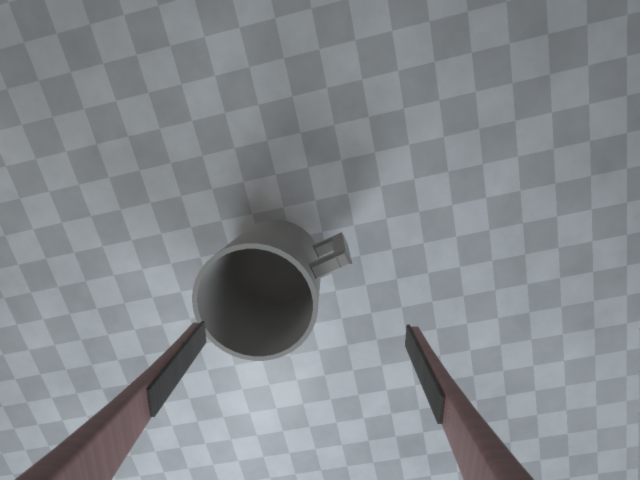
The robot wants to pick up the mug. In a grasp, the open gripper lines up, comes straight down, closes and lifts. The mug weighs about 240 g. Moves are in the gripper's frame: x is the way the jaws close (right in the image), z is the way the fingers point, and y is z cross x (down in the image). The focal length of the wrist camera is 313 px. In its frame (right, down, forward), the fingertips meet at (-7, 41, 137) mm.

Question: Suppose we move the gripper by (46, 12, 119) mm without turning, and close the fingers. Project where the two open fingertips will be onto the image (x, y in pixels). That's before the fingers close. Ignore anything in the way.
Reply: (318, 270) and (426, 272)

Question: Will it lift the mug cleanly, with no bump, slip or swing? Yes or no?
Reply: No
